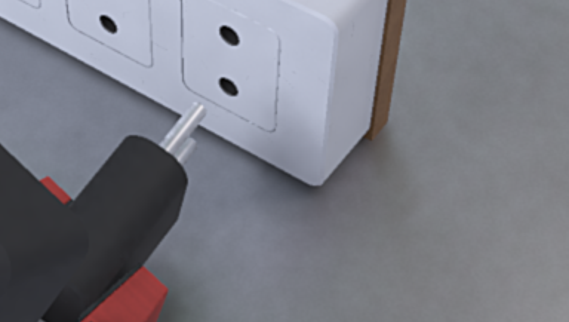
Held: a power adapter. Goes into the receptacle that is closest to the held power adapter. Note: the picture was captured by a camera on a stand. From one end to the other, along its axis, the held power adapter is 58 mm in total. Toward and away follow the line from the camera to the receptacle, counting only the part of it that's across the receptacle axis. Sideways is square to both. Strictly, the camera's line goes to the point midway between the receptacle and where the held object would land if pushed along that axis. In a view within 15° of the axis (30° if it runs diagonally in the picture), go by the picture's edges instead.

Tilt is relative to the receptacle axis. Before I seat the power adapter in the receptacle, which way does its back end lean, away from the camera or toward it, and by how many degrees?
Away from the camera, by 6 degrees.
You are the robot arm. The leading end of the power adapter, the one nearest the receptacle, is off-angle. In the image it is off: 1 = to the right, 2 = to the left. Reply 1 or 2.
2
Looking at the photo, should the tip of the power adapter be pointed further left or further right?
It should be pointed further right.
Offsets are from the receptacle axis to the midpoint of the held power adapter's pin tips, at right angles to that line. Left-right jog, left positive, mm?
5.1 mm
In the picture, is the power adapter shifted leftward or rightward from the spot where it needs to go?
It's shifted rightward.
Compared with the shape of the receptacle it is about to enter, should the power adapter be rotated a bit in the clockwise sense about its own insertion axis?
No
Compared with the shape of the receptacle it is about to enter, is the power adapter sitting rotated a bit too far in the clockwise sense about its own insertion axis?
Yes
